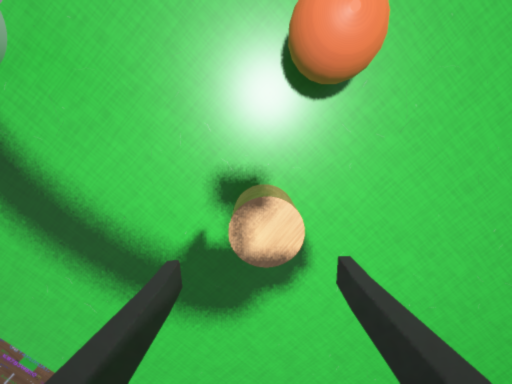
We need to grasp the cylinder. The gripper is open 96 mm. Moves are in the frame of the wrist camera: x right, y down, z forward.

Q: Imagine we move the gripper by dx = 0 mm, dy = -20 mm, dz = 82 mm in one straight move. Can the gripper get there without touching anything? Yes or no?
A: Yes

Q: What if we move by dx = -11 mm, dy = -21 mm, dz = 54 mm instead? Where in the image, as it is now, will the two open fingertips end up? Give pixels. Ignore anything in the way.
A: [189, 226] and [301, 223]

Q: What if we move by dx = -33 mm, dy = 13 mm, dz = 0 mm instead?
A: [127, 295] and [283, 291]
